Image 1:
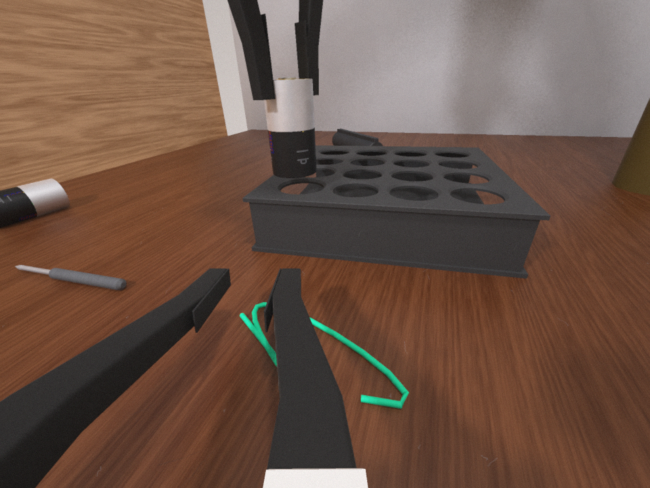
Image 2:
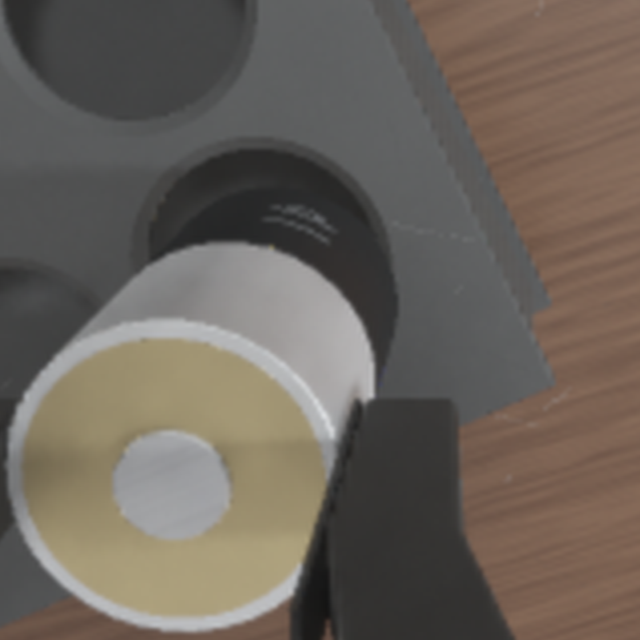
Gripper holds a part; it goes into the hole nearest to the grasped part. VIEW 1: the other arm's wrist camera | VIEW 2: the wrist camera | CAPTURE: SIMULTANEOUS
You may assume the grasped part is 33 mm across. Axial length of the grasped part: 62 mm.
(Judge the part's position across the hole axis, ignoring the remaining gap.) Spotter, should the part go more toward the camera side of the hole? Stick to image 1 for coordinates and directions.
No
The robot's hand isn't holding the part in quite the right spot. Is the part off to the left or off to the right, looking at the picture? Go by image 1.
It's off to the left.
